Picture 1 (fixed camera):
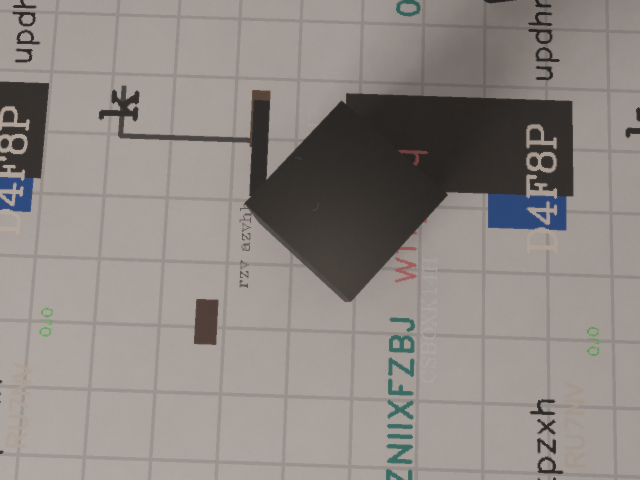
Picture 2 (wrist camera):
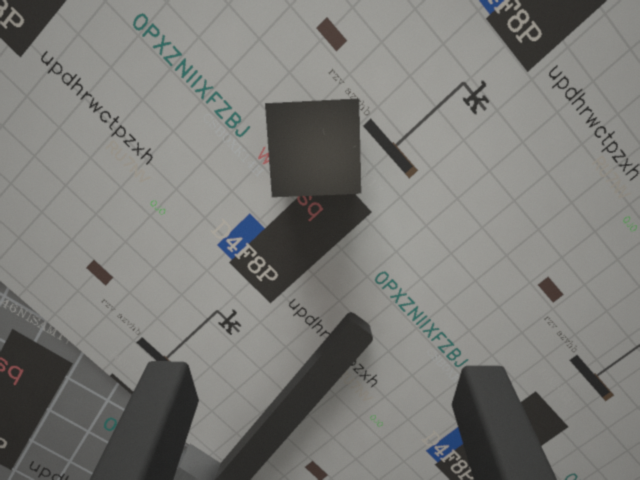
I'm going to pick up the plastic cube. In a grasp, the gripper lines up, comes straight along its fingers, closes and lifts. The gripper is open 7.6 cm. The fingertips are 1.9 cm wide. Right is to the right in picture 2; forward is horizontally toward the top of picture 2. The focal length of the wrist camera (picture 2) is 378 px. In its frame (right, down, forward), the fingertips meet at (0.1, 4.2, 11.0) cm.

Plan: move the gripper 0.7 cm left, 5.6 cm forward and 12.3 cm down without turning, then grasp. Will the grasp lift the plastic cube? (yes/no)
yes

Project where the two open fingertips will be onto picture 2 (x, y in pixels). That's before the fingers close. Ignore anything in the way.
(248, 171) and (380, 171)

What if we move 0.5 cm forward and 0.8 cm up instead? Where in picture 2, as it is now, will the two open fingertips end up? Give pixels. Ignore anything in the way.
(182, 385) and (467, 389)

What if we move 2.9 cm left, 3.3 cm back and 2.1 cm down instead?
(141, 426) and (348, 430)
